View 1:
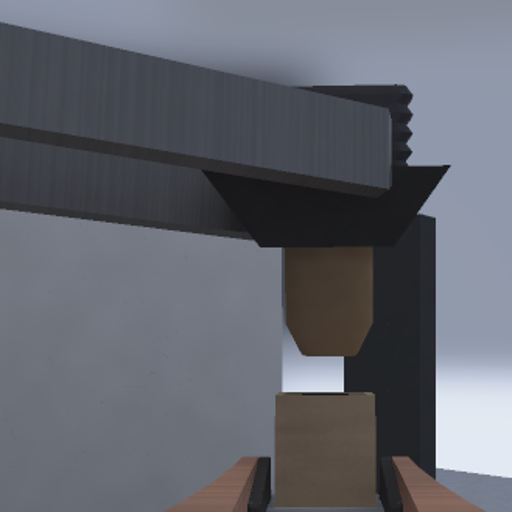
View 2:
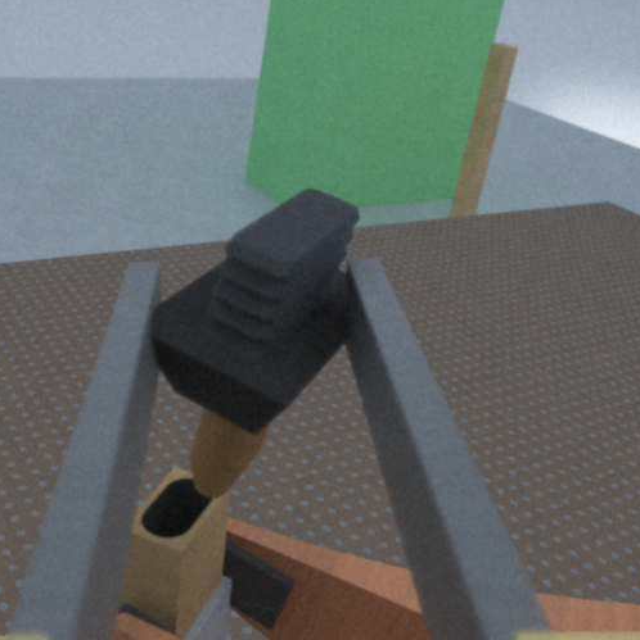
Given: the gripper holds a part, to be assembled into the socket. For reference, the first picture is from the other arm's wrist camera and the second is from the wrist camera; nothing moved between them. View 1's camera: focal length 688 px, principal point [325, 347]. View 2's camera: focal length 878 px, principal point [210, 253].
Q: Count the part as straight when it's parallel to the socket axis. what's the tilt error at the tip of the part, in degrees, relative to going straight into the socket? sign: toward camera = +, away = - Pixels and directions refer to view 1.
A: -11°
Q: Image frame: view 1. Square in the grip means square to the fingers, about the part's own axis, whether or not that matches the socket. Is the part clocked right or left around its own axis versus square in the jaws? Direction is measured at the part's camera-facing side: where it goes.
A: left
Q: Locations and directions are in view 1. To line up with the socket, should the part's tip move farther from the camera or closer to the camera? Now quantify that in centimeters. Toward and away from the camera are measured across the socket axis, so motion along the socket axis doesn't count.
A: farther, 0.6 cm
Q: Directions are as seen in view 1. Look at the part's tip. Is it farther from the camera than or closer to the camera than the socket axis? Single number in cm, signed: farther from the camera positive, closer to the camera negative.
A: -0.6
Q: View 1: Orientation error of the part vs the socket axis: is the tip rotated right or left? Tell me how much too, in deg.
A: 0 degrees
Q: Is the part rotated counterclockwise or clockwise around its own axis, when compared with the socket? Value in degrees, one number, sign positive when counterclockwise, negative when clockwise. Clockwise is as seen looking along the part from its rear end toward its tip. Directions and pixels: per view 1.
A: -3
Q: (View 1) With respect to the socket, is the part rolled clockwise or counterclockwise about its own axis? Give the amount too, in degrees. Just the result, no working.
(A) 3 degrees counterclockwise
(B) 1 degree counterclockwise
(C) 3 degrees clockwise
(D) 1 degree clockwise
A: C
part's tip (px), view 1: [329, 354]
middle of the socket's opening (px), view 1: [325, 393]
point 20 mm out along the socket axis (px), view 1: [325, 292]
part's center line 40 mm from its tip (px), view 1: [327, 134]
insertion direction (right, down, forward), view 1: [0.00, 1.00, -0.02]
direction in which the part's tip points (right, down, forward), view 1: [0.01, 0.99, 0.17]
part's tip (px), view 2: [217, 477]
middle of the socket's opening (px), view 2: [178, 506]
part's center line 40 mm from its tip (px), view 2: [286, 267]
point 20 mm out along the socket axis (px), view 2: [186, 404]
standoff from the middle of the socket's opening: 0.8 cm
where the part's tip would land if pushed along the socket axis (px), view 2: [214, 516]
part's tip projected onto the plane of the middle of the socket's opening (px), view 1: [329, 395]
